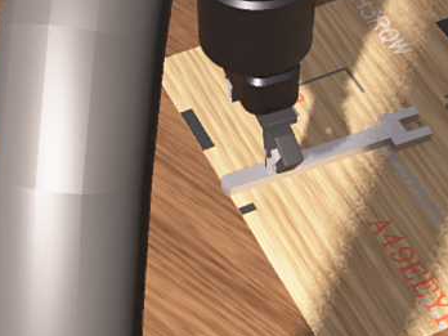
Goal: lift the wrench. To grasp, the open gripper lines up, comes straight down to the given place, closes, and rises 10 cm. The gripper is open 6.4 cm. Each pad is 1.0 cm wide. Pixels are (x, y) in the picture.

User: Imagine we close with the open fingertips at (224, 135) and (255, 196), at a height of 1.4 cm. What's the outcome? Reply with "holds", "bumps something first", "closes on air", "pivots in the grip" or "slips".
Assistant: closes on air
